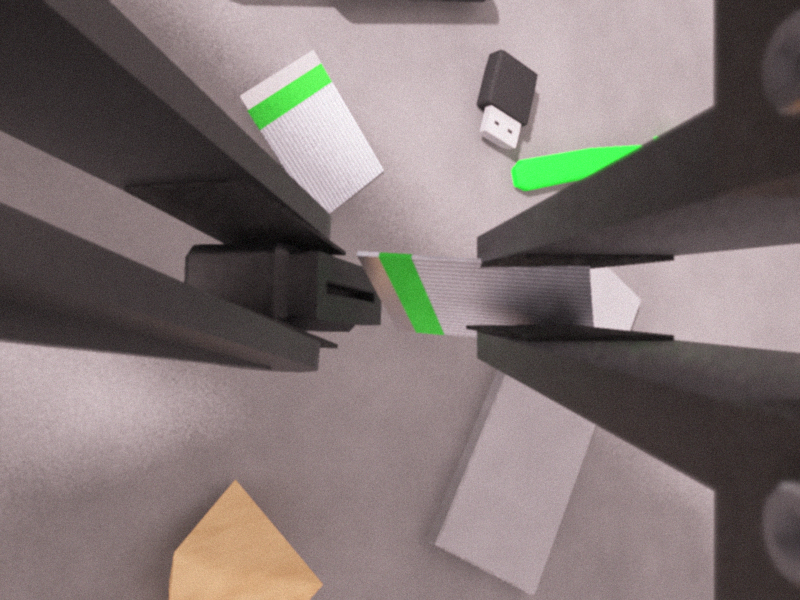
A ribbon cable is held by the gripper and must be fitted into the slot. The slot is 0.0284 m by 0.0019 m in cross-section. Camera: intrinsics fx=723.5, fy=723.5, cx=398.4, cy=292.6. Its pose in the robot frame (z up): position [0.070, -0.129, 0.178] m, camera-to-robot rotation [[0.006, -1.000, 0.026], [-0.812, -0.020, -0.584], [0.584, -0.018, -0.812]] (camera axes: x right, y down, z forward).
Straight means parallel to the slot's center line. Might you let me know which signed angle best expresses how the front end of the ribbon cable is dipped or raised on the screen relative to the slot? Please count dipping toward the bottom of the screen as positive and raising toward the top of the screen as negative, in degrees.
-4°
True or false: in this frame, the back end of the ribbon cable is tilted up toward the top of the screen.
False
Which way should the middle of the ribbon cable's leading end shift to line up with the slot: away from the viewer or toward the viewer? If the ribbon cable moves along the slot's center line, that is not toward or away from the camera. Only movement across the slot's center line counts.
toward
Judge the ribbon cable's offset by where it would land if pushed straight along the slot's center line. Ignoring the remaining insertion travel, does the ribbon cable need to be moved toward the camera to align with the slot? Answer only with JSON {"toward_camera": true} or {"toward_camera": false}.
{"toward_camera": true}
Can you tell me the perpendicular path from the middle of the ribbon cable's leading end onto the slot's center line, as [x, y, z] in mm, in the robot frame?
[0.1, 3.4, 2.8]
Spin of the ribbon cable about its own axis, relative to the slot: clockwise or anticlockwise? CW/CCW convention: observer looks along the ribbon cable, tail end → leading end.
clockwise
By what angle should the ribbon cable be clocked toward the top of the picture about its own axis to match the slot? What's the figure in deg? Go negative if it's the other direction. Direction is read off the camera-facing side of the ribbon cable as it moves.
-27
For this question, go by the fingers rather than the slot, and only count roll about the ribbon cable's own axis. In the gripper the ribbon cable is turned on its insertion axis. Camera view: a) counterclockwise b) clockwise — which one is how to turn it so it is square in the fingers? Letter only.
a
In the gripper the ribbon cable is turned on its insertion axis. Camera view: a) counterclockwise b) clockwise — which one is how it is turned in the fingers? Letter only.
b
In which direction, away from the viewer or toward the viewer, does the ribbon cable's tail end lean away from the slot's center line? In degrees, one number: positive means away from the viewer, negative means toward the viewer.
-5
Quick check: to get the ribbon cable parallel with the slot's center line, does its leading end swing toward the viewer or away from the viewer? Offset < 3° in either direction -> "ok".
toward
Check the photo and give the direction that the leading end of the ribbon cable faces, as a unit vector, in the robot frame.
[0.07, 0.57, -0.82]
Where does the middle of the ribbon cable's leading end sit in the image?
(379, 294)
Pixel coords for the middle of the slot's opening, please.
(353, 293)
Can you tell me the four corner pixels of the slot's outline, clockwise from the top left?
(327, 281), (375, 293), (375, 302), (327, 292)
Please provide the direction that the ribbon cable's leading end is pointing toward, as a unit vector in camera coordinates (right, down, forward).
[-0.94, -0.07, 0.34]
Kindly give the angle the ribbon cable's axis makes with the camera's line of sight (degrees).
69
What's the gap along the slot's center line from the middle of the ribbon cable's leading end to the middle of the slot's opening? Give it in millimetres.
3.6 mm
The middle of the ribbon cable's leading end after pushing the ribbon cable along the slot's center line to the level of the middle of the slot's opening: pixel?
(361, 294)
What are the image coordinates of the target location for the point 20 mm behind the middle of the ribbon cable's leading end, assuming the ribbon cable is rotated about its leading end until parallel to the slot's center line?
(484, 294)
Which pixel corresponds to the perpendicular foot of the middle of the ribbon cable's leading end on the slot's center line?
(372, 293)
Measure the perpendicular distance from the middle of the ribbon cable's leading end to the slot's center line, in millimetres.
4.4
